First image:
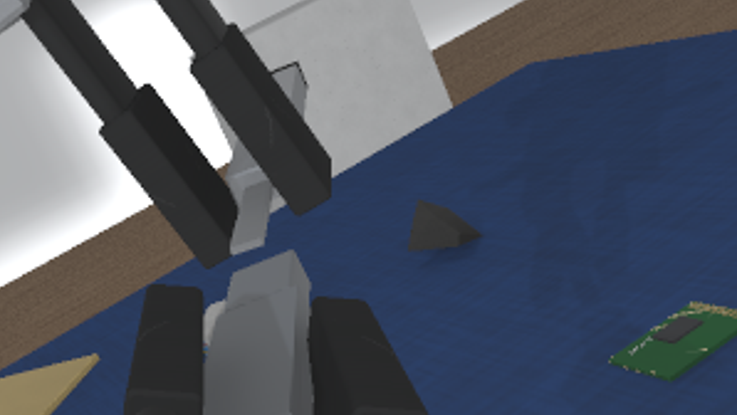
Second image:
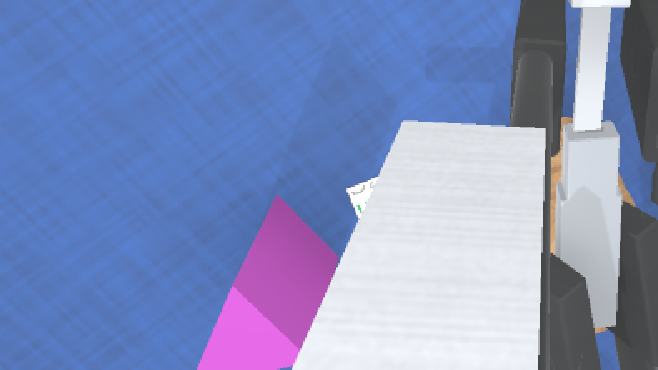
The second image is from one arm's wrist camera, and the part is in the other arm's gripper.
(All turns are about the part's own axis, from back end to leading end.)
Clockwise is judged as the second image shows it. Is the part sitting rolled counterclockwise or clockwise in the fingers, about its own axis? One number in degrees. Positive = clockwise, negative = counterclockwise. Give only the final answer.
31

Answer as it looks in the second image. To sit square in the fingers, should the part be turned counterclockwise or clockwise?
counterclockwise
